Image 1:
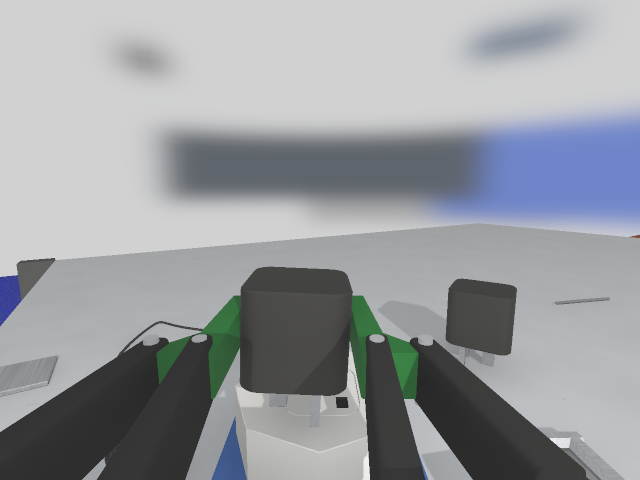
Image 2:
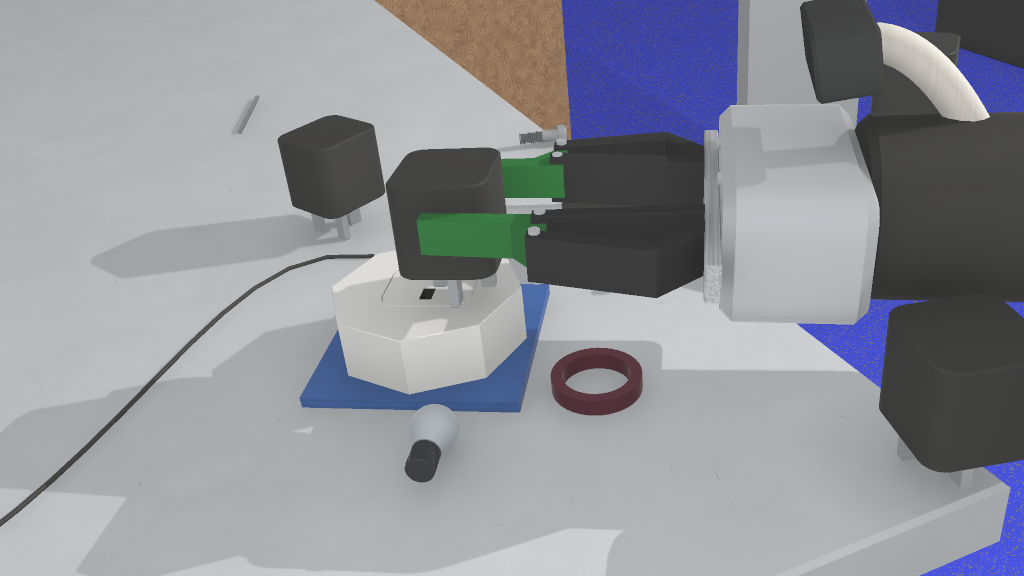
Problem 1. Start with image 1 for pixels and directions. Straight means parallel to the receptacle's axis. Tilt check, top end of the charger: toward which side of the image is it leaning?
Right
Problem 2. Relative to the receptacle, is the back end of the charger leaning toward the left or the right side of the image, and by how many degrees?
Toward the right side, 3 degrees
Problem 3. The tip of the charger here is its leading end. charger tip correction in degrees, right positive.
3
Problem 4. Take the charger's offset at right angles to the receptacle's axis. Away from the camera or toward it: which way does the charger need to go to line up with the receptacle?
away
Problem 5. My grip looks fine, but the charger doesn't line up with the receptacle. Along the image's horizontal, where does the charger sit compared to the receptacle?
To the left of it.
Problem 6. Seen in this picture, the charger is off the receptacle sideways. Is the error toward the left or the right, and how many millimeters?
Toward the left, 13.4 mm
